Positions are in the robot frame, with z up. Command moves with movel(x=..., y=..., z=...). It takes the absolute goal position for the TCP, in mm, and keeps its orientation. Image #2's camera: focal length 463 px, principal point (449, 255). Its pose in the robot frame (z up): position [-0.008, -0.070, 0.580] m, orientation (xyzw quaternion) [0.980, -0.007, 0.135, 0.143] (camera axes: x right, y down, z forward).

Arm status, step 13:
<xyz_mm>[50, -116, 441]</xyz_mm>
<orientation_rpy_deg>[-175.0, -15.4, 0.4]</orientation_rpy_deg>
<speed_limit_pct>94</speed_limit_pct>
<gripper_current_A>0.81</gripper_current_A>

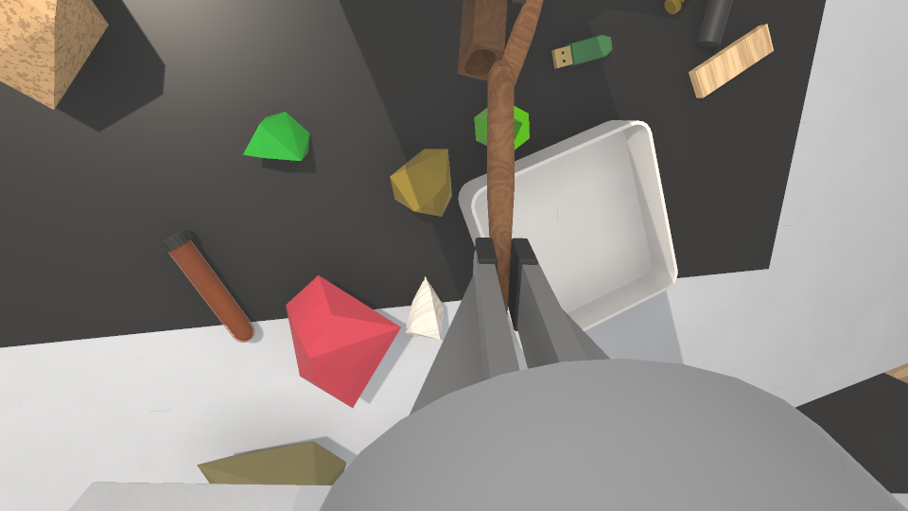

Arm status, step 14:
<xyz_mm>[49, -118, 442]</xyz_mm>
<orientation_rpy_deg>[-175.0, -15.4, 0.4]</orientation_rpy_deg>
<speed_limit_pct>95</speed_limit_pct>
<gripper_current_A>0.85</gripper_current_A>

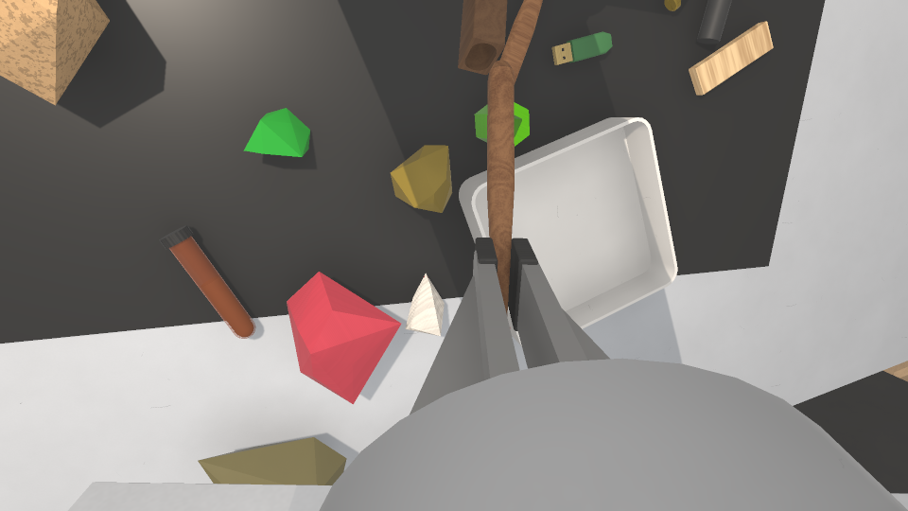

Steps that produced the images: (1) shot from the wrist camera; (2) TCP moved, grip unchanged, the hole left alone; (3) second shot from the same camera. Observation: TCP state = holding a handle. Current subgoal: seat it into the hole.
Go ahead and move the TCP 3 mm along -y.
movel(x=49, y=-121, z=442)
